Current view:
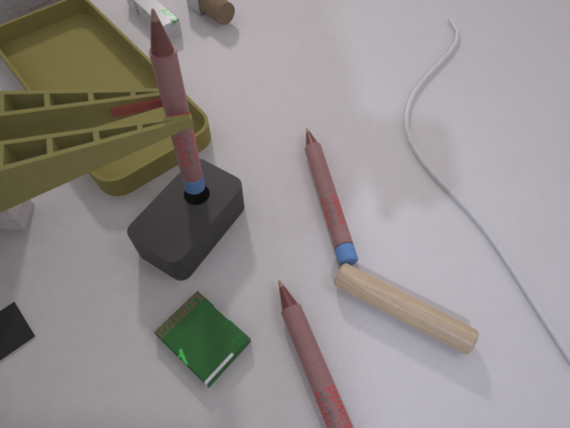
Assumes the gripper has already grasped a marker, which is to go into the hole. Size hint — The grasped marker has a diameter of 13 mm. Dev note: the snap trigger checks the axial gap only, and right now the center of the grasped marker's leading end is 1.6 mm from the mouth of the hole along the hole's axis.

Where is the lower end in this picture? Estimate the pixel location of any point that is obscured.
[195, 187]

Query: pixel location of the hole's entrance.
[196, 194]

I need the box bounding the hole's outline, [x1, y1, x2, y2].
[183, 183, 209, 205]

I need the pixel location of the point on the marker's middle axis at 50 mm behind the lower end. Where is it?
[181, 128]

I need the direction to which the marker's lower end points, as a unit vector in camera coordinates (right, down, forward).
[0.00, 0.62, 0.79]

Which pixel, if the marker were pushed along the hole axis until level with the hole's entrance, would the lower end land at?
[195, 189]

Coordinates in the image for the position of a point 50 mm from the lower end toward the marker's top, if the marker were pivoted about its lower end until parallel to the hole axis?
[180, 134]

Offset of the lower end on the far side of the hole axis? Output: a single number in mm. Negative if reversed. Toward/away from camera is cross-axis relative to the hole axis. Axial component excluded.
4.2

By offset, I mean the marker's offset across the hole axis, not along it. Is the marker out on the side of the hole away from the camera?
Yes

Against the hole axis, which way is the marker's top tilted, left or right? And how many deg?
right, 1 degree

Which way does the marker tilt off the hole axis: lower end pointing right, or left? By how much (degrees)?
left, 1 degree

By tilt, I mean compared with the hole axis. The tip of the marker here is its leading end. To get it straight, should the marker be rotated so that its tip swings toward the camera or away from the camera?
Away from the camera

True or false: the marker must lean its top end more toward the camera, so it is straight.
True

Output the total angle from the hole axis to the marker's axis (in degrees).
6 degrees
